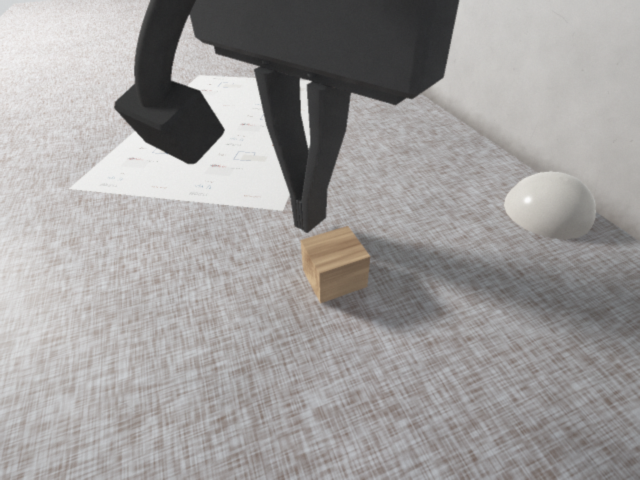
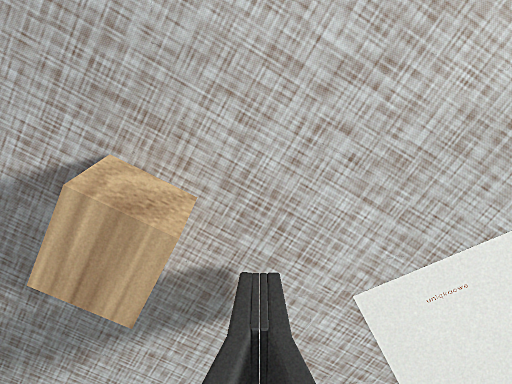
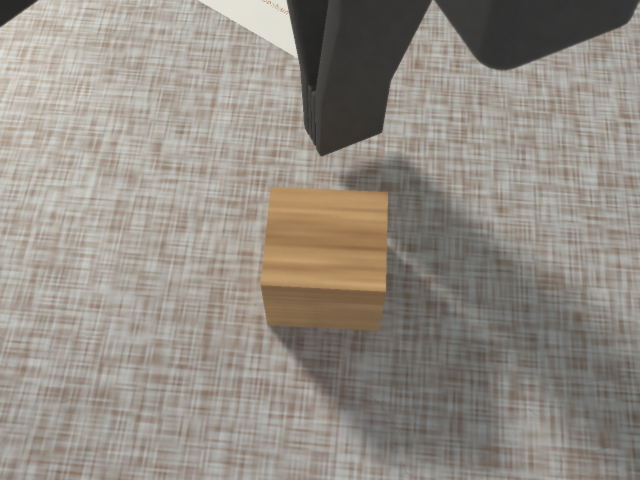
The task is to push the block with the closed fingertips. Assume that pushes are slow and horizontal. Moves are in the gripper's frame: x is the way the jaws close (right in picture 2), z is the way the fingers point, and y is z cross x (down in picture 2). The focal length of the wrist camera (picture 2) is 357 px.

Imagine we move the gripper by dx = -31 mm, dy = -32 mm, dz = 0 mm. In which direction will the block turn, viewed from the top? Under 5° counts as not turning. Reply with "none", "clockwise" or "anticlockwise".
anticlockwise
